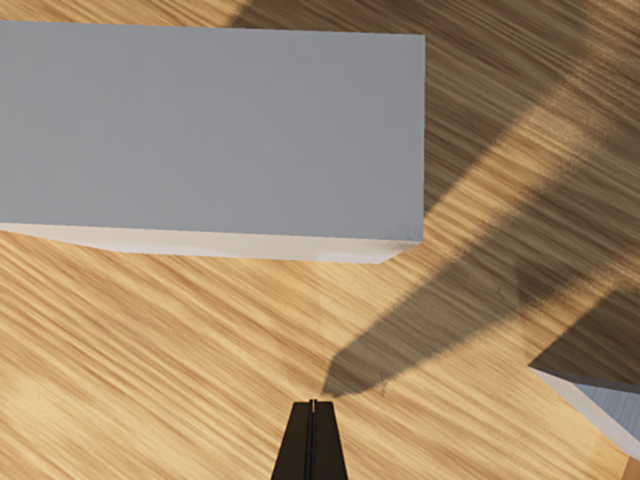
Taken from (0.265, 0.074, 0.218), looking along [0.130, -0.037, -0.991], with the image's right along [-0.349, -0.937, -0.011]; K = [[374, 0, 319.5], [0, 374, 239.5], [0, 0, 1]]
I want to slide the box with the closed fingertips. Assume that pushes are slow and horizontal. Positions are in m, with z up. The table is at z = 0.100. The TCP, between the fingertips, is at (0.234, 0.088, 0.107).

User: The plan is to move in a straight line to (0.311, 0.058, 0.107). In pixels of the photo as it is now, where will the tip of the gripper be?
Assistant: (318, 132)

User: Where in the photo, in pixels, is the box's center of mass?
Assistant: (231, 171)

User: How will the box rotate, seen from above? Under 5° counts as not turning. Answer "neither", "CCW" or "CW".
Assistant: CCW
